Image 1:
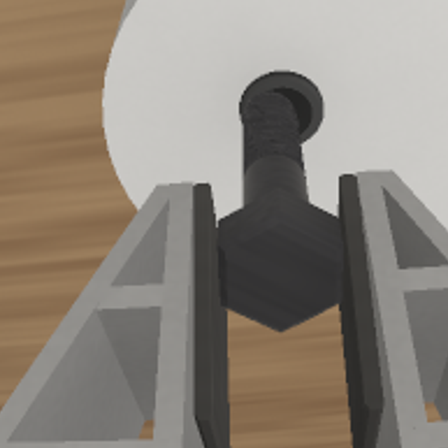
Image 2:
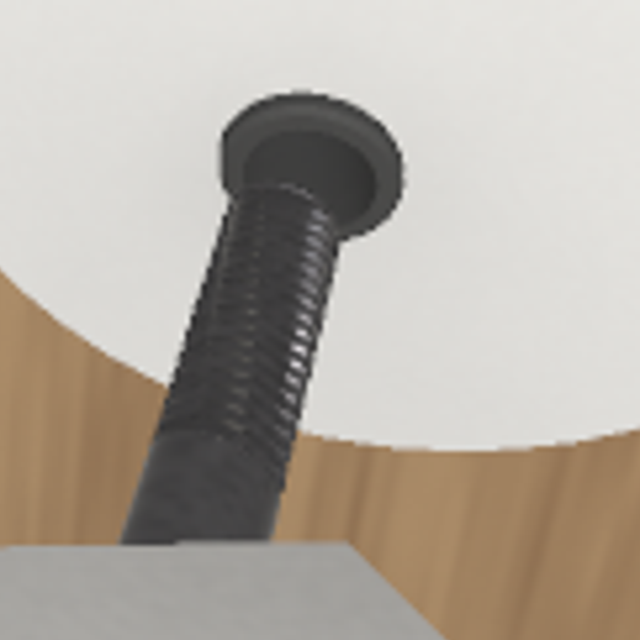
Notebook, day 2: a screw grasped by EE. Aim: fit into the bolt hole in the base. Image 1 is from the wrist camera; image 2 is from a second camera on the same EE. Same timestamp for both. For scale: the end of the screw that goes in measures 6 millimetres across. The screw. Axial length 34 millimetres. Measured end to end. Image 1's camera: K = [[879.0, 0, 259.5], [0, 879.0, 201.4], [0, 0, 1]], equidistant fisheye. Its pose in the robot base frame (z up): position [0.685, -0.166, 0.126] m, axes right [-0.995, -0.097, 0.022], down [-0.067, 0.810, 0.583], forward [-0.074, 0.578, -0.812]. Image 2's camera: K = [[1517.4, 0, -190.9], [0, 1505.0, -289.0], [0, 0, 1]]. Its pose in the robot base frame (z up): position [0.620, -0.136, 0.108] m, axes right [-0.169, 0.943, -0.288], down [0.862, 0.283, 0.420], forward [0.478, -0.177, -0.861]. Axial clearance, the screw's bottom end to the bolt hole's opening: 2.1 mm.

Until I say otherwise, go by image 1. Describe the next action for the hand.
Swing the screw's rear end 9° away from the viewer, pivoting on its tip. Shift the screw 1.4 mm to the right and 1.1 mm away from the viewer. Then slide it straight in.
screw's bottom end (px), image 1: (269, 116)
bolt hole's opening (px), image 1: (282, 114)
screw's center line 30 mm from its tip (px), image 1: (279, 253)
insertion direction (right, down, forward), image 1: [-0.02, -0.58, 0.81]
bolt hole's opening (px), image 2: (309, 180)
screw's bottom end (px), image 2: (284, 222)
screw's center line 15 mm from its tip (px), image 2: (223, 441)
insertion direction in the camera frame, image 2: [0.29, -0.42, 0.86]
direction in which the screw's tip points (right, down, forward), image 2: [0.44, -0.39, 0.81]
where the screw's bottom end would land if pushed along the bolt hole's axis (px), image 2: (284, 195)
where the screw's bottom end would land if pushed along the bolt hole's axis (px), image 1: (269, 107)
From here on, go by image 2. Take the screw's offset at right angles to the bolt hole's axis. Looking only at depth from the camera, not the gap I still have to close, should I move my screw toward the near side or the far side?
Toward the near side.
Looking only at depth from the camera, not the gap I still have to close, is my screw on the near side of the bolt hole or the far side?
It's on the far side.
